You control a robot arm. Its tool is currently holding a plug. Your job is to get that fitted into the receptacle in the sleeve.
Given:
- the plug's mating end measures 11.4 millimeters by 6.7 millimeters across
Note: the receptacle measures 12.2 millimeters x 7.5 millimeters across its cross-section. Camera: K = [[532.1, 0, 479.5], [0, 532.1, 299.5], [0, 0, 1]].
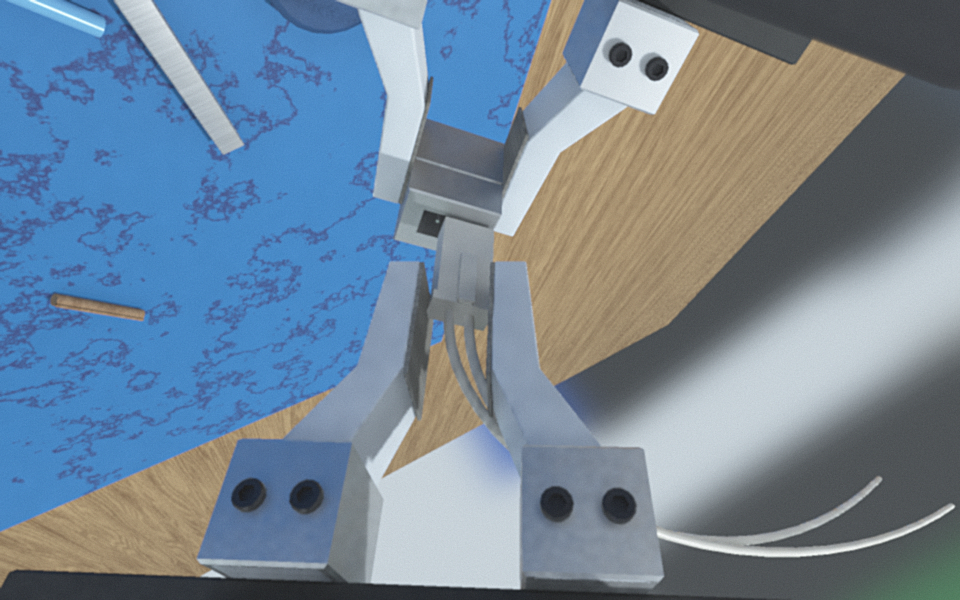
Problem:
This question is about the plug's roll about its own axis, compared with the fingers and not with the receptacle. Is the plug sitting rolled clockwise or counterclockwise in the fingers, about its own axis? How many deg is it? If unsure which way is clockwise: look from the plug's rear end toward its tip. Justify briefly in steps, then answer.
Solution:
Across its tip, its midline runs from (442, 225) to (489, 238)
Square in the fingers, that would run from (441, 232) to (490, 232)
So it's rolled about 22° clockwise
Answer: 22° clockwise
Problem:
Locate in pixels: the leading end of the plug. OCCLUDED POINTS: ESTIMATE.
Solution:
(465, 232)
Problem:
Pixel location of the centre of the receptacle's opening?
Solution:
(445, 228)
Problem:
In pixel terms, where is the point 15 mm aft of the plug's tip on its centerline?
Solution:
(461, 282)
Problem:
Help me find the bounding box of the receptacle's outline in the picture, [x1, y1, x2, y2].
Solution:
[416, 209, 475, 245]
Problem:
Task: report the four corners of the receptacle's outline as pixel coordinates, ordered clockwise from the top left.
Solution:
(423, 209), (475, 224), (465, 245), (416, 232)
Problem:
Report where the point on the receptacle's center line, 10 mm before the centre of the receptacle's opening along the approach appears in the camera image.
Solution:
(441, 260)
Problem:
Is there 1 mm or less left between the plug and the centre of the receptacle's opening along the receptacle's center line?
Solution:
yes
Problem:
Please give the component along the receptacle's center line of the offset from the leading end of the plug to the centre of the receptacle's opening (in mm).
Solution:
0.7
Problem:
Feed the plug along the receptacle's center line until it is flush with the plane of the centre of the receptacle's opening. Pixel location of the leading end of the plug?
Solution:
(466, 230)
